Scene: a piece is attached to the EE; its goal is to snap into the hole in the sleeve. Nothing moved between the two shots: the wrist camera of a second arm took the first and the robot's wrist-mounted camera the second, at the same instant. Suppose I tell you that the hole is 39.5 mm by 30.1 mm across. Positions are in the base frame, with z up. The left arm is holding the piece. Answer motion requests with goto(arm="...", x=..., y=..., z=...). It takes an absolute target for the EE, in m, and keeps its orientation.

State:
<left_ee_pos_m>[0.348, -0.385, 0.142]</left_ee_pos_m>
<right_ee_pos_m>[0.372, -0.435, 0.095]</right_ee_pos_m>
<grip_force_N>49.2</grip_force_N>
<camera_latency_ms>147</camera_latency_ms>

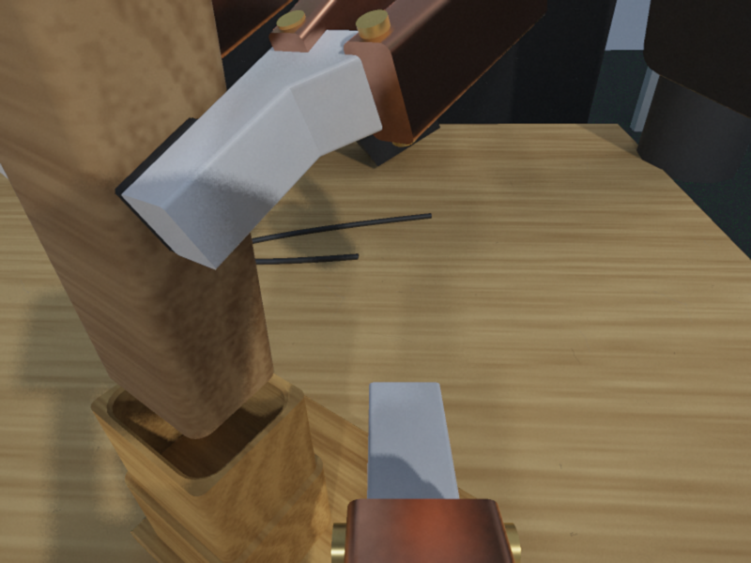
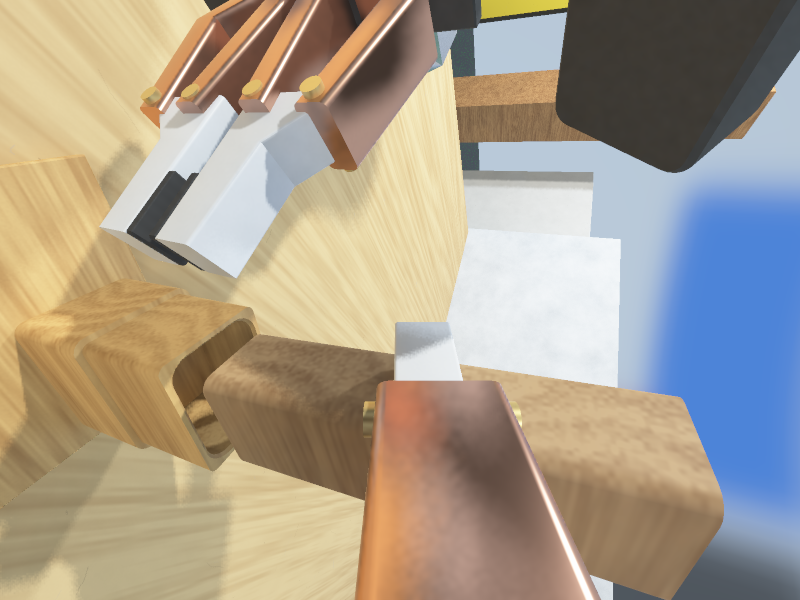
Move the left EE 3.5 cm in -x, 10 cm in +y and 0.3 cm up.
goto(arm="left", x=0.313, y=-0.285, z=0.145)
